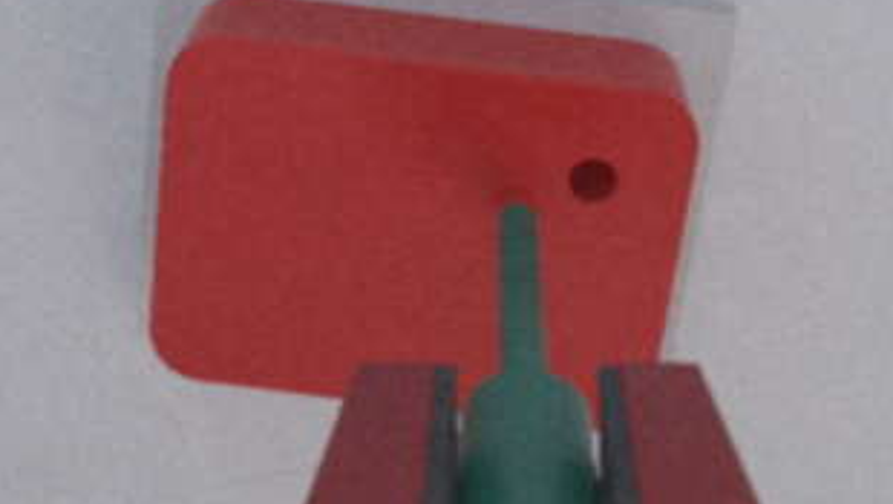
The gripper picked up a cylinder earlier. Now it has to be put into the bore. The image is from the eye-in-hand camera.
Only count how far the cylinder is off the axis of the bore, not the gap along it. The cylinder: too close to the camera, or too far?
Too far
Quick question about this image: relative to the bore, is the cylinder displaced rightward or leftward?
It's displaced leftward.
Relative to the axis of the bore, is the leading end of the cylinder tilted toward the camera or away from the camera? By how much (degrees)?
1 degree toward
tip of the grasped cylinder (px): (517, 221)
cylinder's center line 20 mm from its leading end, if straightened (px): (519, 312)
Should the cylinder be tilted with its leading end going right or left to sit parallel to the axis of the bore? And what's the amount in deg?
0 degrees
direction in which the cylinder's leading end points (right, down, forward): [0.03, -0.34, 0.94]
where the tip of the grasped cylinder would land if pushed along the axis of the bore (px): (517, 215)
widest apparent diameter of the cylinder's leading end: 42 px
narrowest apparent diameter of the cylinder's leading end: 37 px
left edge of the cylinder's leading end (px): (496, 222)
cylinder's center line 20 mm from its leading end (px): (520, 316)
